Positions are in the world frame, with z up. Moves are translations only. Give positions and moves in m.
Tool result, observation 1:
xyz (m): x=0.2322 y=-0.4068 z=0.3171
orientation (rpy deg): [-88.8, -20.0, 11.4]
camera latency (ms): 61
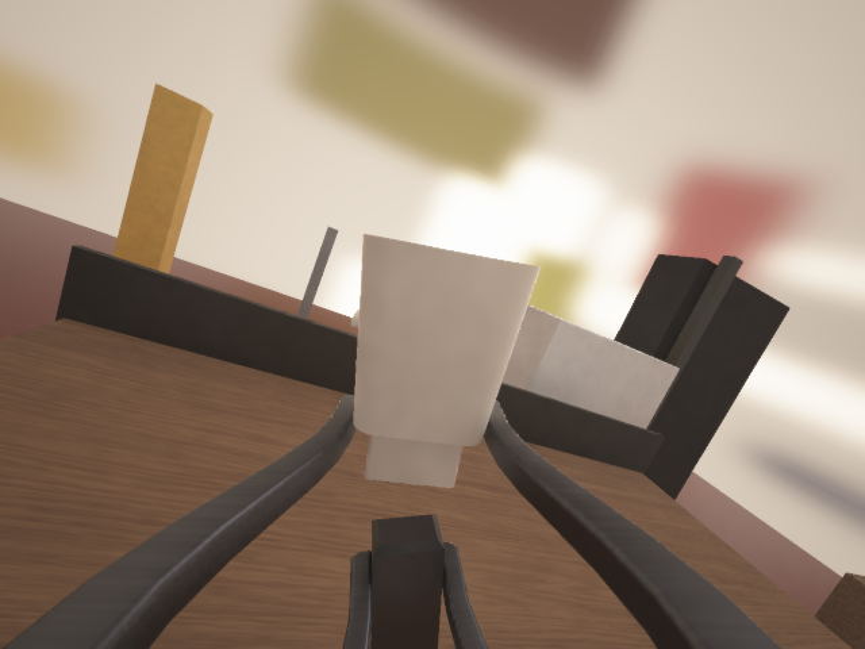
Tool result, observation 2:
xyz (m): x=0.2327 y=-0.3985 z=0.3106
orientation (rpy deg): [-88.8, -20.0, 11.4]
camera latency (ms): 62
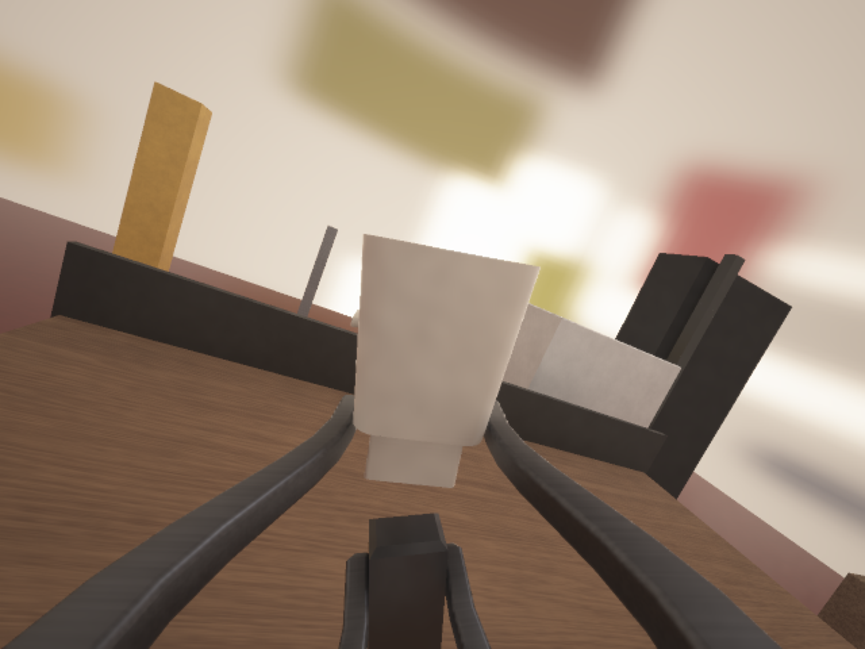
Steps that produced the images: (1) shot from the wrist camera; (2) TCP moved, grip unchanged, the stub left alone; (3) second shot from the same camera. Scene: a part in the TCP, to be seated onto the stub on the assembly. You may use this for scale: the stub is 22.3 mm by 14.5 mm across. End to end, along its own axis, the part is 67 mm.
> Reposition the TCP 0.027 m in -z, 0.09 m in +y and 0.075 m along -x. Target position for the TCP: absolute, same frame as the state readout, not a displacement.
x=0.1577 y=-0.3085 z=0.2836
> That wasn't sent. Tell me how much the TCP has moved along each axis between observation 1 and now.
x=0.0005 y=0.0083 z=-0.0065
